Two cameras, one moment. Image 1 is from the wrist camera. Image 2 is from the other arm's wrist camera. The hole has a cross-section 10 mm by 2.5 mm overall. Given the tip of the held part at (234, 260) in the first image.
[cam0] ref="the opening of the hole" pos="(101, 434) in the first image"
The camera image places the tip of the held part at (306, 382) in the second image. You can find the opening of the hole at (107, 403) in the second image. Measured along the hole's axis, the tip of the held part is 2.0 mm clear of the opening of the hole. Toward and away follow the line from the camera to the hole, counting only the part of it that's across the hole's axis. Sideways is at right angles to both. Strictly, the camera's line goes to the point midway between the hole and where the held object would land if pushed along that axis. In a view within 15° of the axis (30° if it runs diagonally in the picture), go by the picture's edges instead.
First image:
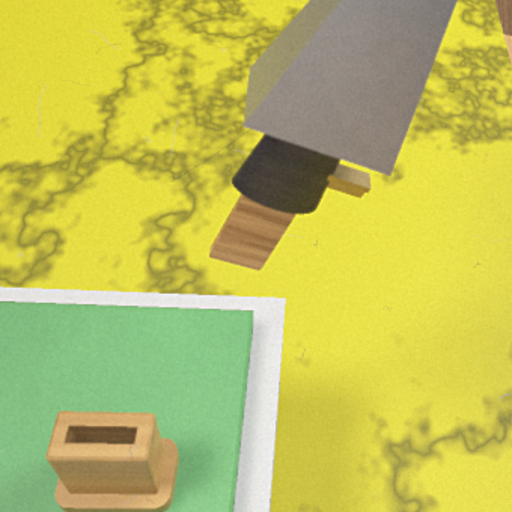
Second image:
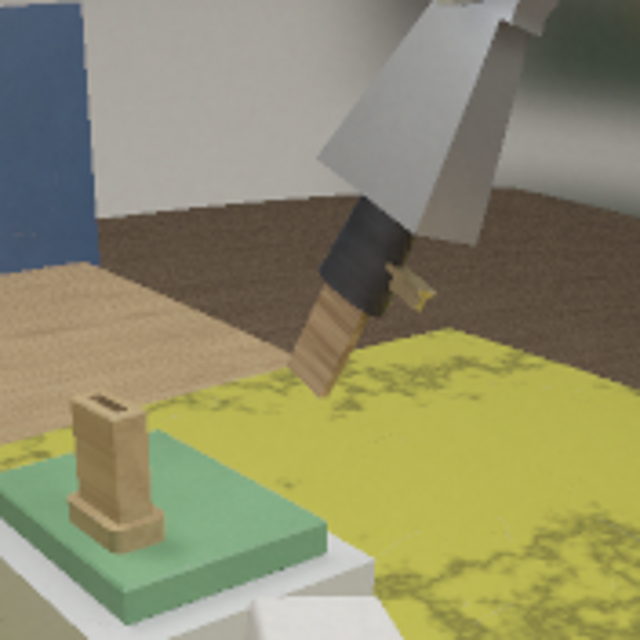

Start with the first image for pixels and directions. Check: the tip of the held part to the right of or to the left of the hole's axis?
right
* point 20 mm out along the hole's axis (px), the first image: (78, 383)
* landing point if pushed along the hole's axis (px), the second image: (306, 393)

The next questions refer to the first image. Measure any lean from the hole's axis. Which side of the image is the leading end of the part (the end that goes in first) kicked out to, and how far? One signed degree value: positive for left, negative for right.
24°

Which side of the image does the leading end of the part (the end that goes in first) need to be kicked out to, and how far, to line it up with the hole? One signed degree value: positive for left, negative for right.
-24°

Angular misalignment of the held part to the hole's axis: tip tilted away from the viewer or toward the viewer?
toward

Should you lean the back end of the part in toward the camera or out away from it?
toward

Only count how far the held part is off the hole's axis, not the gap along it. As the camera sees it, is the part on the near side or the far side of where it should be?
the far side

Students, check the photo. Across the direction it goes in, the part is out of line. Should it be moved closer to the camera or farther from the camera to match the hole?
Closer
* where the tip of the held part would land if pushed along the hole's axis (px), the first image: (235, 265)
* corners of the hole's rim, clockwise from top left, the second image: (86, 396), (99, 393), (129, 409), (116, 412)
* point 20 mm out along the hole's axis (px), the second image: (99, 284)
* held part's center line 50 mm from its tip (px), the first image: (365, 43)
